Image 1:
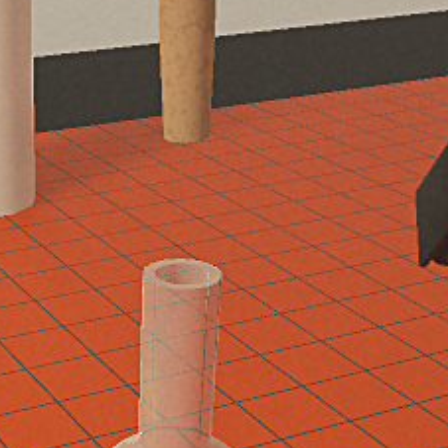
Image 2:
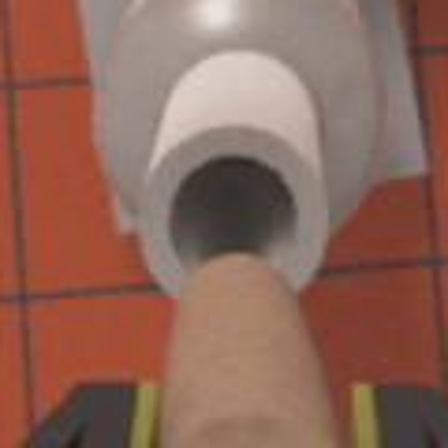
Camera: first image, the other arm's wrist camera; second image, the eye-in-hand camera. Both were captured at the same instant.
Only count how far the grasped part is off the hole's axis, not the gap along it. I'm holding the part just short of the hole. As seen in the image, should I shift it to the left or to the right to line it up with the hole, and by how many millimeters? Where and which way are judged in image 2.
To the left, 1 mm

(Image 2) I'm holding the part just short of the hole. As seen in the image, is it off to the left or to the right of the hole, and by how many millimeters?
To the right, 1 mm

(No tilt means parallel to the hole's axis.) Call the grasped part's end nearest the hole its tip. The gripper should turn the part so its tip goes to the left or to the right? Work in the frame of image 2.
So the tip goes to the right.
